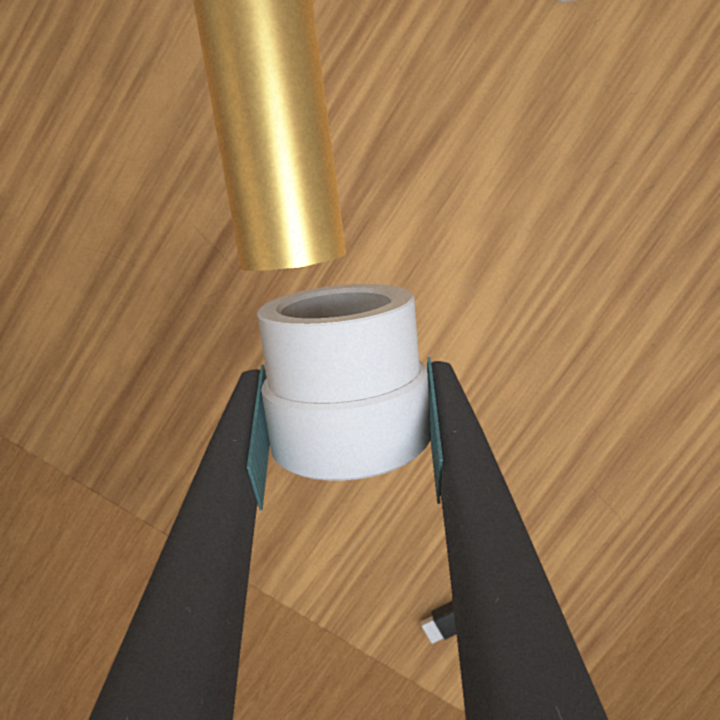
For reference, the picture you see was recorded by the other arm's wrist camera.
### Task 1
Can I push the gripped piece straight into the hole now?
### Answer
Not yet. Swing the gripped piece's rear end 3° toward the camera, pivoting on its leading end. Shift the gripped piece 7 mm right and 4 mm toward the camera. Then guide it straight in.
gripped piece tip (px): [293, 260]
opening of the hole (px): [335, 301]
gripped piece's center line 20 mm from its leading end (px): [277, 157]
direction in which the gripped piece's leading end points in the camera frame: [0.13, 0.95, 0.27]
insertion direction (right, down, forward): [0.10, 0.94, 0.32]
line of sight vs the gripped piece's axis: 84°
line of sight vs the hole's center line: 77°
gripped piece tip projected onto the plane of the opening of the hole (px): [299, 302]
